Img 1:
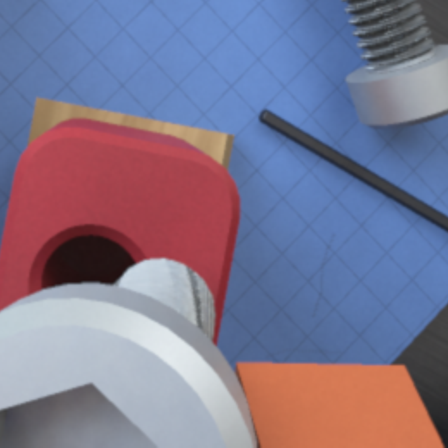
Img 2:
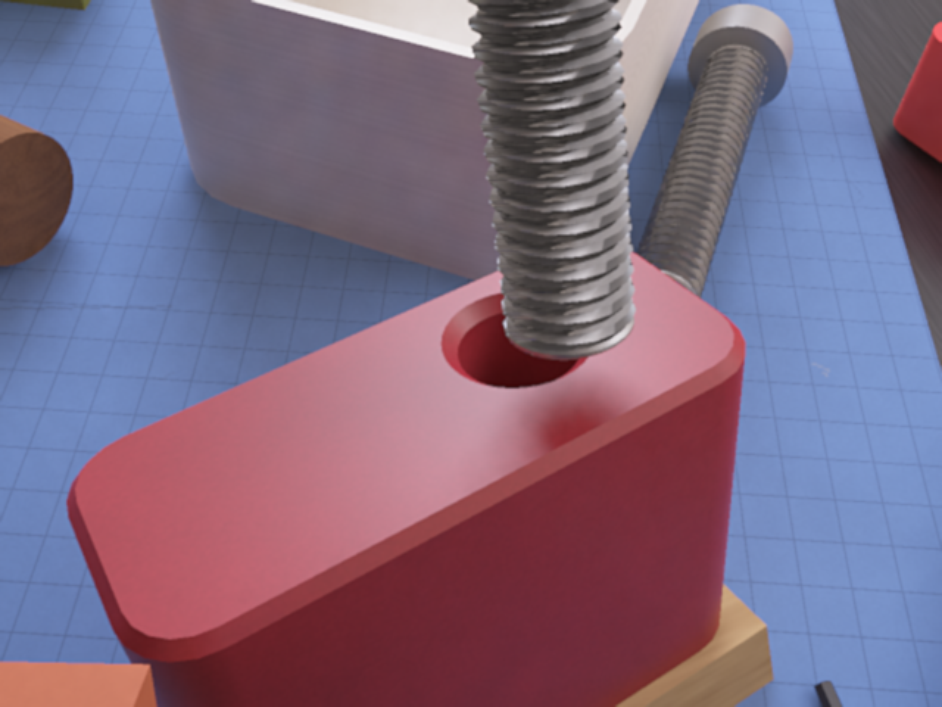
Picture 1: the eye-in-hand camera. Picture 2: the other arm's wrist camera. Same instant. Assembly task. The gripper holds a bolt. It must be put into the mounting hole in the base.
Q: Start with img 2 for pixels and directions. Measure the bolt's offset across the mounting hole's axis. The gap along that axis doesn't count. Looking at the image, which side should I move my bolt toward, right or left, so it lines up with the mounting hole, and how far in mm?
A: Left, 6.6 mm

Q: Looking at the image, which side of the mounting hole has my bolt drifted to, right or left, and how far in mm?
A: Right, 6.6 mm

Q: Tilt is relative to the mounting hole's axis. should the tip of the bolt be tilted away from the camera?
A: yes

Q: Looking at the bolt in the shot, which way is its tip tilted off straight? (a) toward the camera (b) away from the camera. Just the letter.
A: a

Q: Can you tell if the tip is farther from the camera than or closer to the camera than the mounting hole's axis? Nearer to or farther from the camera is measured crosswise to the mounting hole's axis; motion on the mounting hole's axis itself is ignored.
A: Closer

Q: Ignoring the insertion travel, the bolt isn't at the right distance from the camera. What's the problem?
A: It's too close to the camera.

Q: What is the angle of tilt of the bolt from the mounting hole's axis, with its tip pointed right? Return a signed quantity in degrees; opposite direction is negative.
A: 1.4

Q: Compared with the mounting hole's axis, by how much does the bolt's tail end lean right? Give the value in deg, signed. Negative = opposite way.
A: -1.4
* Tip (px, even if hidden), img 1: x=163, y=309
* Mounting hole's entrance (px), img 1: x=91, y=287
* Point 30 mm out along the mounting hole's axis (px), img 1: x=87, y=329
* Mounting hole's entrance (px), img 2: x=518, y=336
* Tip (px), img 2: x=570, y=327
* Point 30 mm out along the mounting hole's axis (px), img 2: x=500, y=132
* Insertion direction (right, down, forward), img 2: [0.10, 0.77, 0.64]
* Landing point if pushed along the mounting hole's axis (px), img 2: x=572, y=378
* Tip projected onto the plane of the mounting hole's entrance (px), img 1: x=160, y=298
